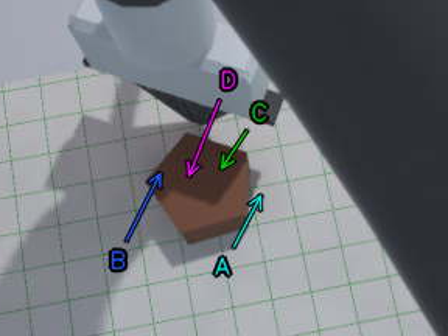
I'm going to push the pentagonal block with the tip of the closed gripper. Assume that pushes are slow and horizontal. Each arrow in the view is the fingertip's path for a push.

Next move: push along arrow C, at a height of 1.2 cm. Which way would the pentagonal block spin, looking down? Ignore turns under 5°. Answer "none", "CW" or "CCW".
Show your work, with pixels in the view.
The push goes from [246, 130] to [221, 168].
In the view, it goes mostly down.
The center of mass is at [204, 189].
The push's line passes through the center of mass.
Pushing down, through the center of mass, slides it with almost no turn.
Answer: none
